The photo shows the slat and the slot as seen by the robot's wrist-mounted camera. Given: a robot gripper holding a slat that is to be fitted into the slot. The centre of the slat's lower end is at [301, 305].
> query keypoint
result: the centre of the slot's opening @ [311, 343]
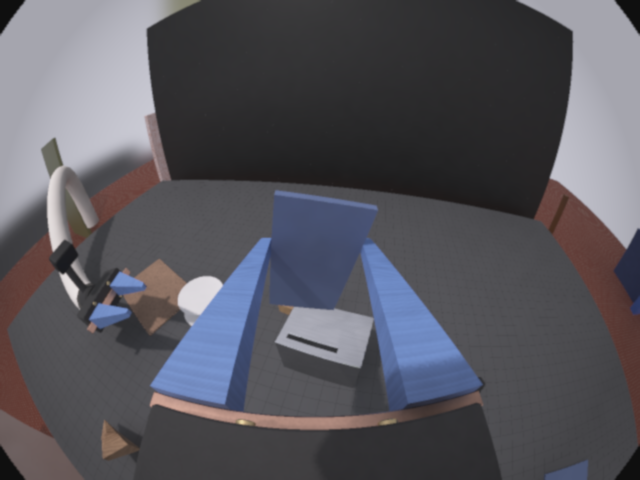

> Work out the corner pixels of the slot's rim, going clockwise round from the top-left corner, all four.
[288, 332], [338, 348], [336, 353], [286, 337]
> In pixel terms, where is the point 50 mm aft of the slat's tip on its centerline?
[312, 261]
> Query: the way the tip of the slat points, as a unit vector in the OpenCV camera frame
[-0.18, 0.71, 0.69]
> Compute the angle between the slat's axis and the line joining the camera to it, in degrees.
30.3°
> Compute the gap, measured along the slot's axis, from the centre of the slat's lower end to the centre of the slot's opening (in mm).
55.6 mm
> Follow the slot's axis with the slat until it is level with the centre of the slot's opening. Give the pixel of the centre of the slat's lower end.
[306, 341]
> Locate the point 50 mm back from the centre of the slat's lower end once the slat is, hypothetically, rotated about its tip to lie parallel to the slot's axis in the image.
[296, 253]
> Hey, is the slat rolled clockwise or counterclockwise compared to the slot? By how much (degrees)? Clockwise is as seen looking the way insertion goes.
Counterclockwise, 20.2°
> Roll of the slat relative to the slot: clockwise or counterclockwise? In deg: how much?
Counterclockwise, 20.2°
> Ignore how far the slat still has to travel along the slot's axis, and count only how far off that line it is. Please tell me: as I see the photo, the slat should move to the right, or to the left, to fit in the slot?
To the right
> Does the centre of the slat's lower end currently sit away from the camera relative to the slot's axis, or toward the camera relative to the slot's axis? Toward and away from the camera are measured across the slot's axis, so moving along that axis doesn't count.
Away
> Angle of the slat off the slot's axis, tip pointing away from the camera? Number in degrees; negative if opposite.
8.2
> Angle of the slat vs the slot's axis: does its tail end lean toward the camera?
Yes
